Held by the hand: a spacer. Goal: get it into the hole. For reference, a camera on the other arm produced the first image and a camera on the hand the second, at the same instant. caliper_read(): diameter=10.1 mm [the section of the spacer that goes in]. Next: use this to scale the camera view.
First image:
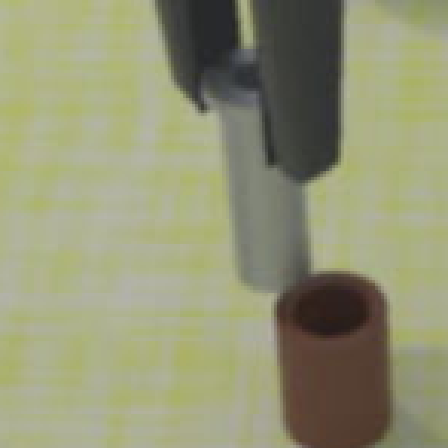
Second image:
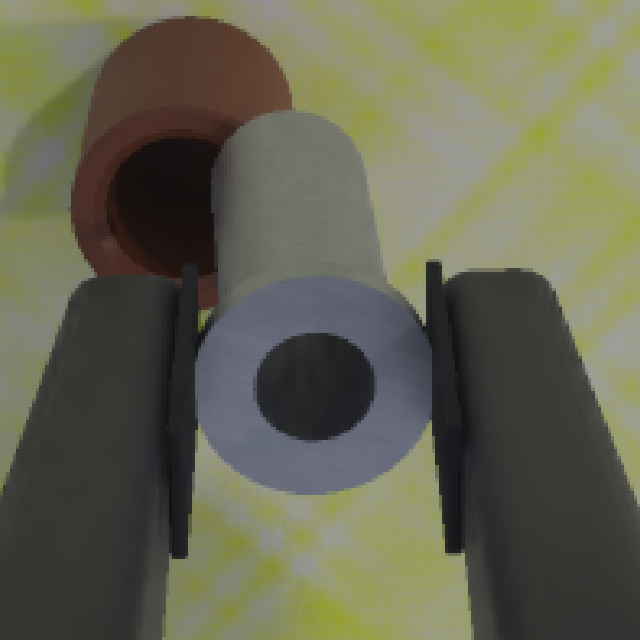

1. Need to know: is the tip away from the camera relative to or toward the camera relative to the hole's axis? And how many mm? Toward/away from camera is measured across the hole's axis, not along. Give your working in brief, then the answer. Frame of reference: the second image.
The second image: tip at [289, 182], hole at [182, 212]
The first image: tip at [273, 268], hole at [331, 306]
Let g be the gap along the axis, d the offset away from the second image's camera, and s the offset to the right in the second image
s ≈ 7.0 mm
In the second image it looks -2.7 mm out along the axis: 0.36 g + 0.93 d - 0.05 s = -2.7
In the first image it looks 5.5 mm out along the axis: 0.73 g + 0.35 d + 0.58 s = 5.5
Solving: g = 3.9 mm, d = -4.0 mm
=> 4.0 mm toward

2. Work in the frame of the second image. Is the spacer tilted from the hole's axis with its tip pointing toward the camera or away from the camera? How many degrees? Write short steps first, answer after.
If it were straight, the spacer would be seen about 20° from end-on
It's seen about 22° from end-on
Its back end leans 22 - 20 = 2° away from the camera, so its tip points toward the camera
=> 2° toward

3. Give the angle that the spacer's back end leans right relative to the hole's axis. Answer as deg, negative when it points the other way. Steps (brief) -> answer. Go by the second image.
Tip at [289, 182]
30 mm back along its center line: [314, 382]
If it were straight, that would be at [288, 368]
The difference has a component of 26.9 px right
At about 17.9 px/mm, that's 26.9 / 17.9 = 1.5 mm
Its back end leans asin(1.5 / 30) = 3° that way, so its tip points left
=> 3
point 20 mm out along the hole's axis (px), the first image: [323, 191]
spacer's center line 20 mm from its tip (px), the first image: [263, 145]
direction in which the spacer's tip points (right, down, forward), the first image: [-0.04, 0.76, 0.65]
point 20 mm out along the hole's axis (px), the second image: [169, 329]
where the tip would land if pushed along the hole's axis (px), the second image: [289, 162]
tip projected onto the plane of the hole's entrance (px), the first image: [275, 290]

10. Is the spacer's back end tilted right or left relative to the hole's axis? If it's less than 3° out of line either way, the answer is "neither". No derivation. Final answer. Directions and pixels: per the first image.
neither
